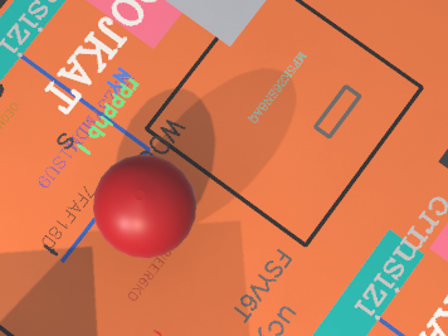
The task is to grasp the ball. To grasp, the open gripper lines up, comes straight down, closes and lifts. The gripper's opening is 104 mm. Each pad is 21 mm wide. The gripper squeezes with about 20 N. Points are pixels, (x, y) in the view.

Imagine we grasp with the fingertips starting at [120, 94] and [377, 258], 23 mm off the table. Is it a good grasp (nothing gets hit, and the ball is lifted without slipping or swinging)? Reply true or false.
false
